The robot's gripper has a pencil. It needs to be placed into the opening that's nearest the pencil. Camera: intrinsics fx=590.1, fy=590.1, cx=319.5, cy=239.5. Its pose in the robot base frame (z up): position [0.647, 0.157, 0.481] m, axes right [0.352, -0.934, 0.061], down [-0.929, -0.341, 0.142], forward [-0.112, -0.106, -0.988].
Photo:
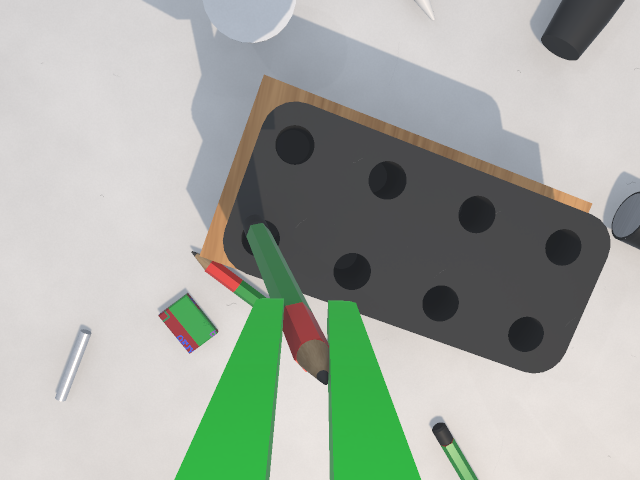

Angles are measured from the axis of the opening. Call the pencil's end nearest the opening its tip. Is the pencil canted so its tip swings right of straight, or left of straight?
Left
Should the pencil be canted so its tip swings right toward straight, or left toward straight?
Right
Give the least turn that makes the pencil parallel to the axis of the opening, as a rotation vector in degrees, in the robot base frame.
[-13, 6, 0]
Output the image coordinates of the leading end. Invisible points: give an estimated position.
x=254, y=225
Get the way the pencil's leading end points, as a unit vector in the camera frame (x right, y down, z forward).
[-0.23, -0.31, 0.92]
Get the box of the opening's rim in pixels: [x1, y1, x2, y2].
[241, 219, 279, 257]
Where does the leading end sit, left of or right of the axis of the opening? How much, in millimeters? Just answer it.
left, 2.0 mm
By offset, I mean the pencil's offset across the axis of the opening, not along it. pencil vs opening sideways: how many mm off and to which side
2.0 mm, left
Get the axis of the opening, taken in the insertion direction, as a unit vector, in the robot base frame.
[0.00, 0.00, -1.00]
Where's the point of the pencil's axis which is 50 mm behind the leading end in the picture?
x=278, y=279
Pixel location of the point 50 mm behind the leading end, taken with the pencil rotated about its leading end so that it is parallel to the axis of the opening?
x=244, y=247
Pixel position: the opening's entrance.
x=260, y=238
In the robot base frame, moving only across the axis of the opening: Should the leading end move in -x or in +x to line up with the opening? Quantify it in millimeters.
-x, 4.0 mm
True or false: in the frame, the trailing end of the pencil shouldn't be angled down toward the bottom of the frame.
True
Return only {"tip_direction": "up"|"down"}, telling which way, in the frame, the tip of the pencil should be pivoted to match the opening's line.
{"tip_direction": "down"}
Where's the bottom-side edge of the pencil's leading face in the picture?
x=254, y=233
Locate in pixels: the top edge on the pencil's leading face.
x=254, y=216
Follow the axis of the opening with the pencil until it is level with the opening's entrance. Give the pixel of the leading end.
x=254, y=224
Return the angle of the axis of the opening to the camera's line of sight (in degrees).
8°
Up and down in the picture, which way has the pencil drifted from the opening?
Up
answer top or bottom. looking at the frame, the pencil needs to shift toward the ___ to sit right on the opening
bottom
